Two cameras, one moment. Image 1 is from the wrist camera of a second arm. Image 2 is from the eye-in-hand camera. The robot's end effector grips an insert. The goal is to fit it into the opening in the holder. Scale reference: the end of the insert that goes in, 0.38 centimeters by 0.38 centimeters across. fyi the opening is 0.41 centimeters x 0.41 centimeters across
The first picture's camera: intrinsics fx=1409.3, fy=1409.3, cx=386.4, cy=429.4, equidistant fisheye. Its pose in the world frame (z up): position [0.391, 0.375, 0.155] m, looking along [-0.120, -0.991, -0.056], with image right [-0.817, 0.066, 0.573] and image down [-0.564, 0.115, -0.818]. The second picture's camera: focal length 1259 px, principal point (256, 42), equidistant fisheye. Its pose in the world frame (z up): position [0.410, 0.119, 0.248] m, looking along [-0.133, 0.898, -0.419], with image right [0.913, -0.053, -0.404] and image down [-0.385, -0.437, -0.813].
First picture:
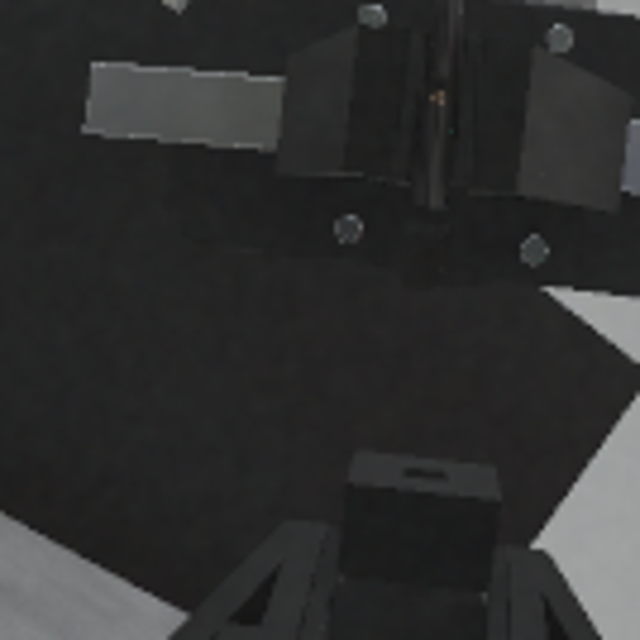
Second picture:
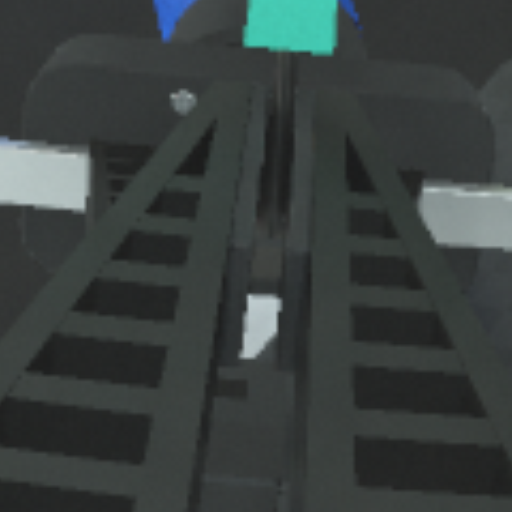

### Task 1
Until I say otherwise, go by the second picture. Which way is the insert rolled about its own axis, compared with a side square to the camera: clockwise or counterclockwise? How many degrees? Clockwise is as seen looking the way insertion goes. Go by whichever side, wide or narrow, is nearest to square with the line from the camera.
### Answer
Can't tell exactly from this view: probably between 50° clockwise and 8° counterclockwise. A closer look or another angle would help.
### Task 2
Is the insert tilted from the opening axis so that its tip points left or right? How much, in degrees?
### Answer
0°
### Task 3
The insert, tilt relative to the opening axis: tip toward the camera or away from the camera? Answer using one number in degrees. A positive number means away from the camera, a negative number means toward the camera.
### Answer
0
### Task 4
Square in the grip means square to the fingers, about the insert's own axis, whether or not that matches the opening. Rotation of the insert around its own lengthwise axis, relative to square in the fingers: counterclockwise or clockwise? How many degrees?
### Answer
Hard to tell from this view: probably between 35° clockwise and 23° counterclockwise. A closer look or another angle would help.
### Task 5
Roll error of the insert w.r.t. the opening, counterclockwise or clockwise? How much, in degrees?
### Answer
Unclear from this view: probably between 20° clockwise and 37° counterclockwise. I'd look again from closer, or from another side.
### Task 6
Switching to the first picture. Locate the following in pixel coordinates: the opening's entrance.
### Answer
(424, 474)
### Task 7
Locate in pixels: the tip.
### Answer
(417, 288)
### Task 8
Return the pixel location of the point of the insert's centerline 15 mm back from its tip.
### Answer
(435, 130)
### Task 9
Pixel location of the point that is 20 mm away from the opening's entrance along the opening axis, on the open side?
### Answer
(449, 267)
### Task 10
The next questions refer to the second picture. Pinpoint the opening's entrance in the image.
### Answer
(232, 388)
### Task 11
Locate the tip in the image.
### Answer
(265, 274)
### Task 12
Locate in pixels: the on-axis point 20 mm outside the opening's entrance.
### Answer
(244, 256)
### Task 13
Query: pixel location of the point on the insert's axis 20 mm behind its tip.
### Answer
(280, 126)
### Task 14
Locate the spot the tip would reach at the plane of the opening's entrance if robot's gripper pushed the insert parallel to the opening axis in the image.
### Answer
(252, 390)
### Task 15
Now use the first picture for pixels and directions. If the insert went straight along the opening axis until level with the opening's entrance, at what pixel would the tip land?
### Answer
(397, 470)
